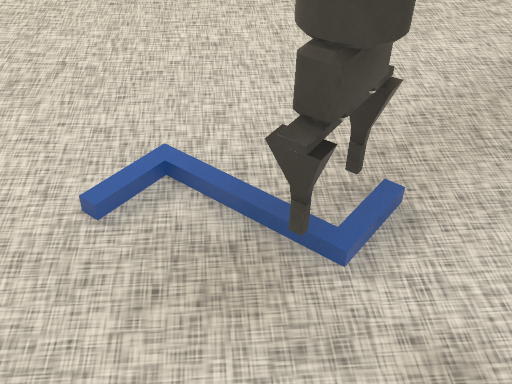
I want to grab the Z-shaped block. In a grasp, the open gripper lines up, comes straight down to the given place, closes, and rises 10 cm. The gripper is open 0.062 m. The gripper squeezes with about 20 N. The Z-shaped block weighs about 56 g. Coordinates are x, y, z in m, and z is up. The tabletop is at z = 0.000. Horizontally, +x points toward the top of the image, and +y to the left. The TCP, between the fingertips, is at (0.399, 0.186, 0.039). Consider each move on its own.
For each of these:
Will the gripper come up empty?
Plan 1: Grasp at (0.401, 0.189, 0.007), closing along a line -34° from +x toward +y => No
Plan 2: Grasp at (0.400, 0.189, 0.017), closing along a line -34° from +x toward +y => Yes
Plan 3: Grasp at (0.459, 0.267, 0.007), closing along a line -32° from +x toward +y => No
